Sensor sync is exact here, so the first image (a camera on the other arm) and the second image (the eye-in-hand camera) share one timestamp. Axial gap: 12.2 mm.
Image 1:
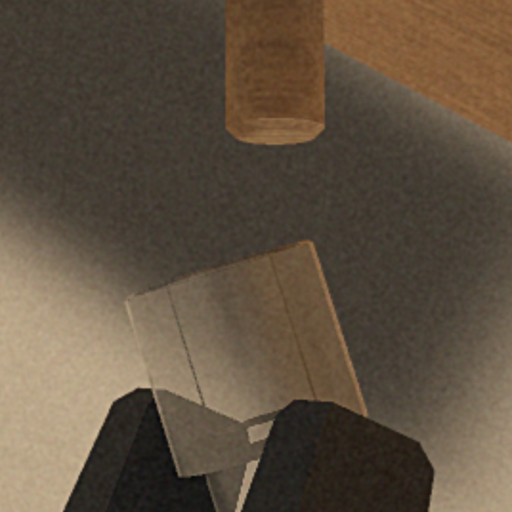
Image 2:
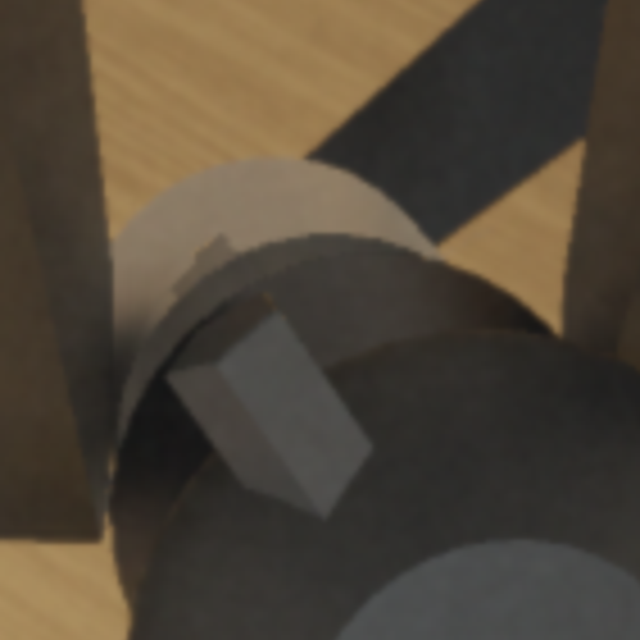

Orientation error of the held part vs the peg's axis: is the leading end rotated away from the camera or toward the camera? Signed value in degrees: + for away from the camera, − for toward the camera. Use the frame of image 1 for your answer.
-4

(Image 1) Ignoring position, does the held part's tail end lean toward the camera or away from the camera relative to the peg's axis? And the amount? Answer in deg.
Away, 4°

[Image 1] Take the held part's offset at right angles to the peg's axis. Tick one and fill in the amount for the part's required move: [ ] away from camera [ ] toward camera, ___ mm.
Away from camera, 3 mm

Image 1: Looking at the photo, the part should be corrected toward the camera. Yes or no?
No

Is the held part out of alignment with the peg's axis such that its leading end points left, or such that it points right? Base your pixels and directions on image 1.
Left

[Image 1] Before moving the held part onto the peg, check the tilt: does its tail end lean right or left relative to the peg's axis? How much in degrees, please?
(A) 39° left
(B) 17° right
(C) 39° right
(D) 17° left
B
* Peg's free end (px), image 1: [275, 137]
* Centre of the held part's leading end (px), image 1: [218, 269]
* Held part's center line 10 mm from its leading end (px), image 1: [253, 380]
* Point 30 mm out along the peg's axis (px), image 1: [276, 477]
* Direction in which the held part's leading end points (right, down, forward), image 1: [-0.30, -0.95, 0.07]
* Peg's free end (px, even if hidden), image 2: [256, 489]
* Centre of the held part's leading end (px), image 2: [265, 348]
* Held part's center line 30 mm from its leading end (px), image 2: [387, 548]
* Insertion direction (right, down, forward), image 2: [-0.02, -0.14, 0.99]
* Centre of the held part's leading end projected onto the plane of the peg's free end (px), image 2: [257, 359]
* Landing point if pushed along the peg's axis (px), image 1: [218, 129]
